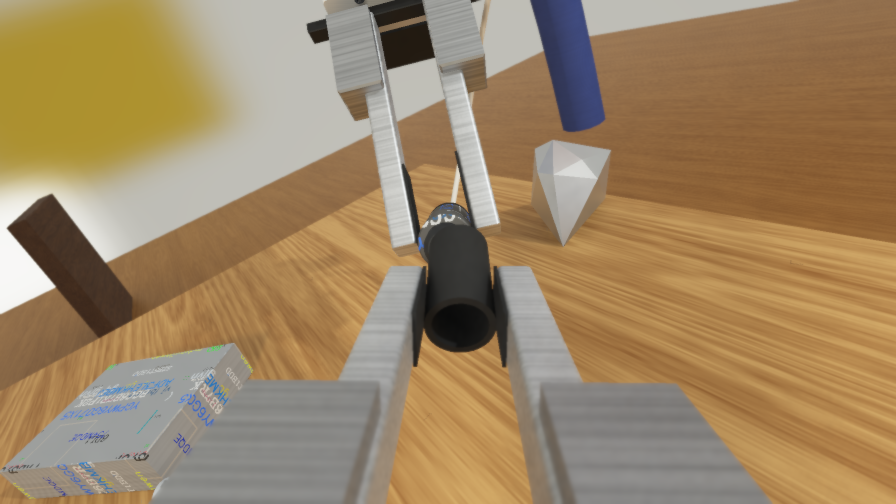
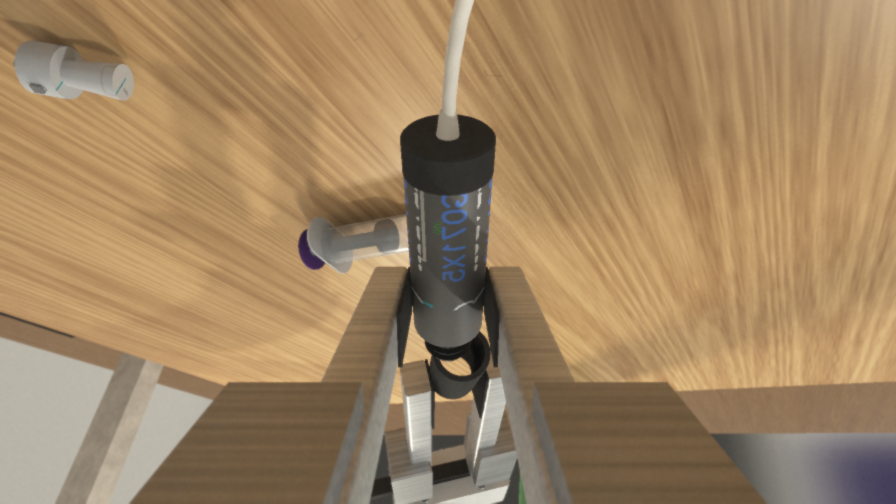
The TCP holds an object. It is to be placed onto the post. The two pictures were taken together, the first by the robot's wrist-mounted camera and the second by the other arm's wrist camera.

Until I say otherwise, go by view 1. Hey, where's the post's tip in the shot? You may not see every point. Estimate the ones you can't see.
[445, 248]
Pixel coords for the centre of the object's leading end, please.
[458, 249]
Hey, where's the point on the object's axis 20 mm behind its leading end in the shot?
[459, 282]
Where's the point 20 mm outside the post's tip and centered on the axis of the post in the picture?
[443, 257]
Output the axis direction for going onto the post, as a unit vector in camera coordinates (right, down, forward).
[0.02, -0.17, 0.99]
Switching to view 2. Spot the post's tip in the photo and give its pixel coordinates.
[448, 346]
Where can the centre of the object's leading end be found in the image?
[461, 352]
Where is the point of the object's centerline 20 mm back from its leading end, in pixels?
[456, 364]
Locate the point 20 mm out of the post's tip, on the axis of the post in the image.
[448, 378]
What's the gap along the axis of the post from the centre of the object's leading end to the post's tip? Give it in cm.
0.44 cm
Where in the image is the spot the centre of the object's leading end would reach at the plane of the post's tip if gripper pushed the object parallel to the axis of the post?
[462, 344]
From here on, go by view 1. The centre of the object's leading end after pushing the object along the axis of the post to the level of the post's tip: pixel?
[458, 247]
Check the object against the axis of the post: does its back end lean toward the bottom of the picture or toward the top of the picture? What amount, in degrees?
23 degrees down
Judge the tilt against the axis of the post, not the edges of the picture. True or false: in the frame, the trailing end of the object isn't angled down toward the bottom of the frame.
False
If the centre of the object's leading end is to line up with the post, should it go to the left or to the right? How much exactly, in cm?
0.51 cm left
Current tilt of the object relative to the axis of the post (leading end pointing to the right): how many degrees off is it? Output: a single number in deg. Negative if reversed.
-1
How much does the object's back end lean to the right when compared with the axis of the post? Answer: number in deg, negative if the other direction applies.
+1
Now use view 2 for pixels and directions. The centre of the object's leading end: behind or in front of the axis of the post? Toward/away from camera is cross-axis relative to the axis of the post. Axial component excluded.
Behind
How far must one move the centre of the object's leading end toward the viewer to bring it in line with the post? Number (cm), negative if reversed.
+0.10
